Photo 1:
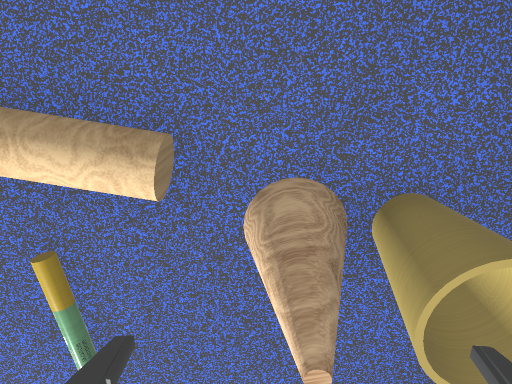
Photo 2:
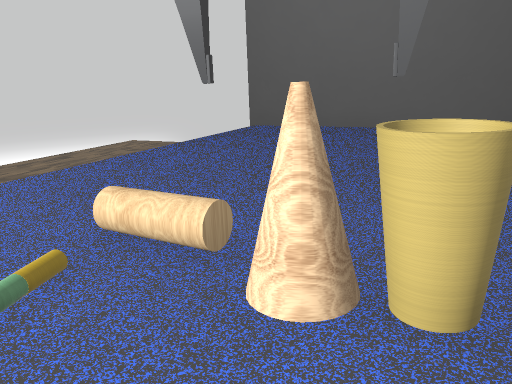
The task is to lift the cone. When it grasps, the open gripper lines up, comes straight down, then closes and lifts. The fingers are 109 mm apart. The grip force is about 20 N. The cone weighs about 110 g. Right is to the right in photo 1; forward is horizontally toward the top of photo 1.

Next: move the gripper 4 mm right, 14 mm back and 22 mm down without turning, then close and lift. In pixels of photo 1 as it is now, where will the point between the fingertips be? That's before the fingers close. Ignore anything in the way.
(303, 335)

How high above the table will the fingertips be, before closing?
105 mm

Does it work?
Yes

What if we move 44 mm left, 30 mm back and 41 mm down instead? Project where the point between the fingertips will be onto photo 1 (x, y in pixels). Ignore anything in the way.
(196, 330)

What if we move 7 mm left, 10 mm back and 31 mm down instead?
(275, 310)

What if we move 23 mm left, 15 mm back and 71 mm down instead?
(244, 267)
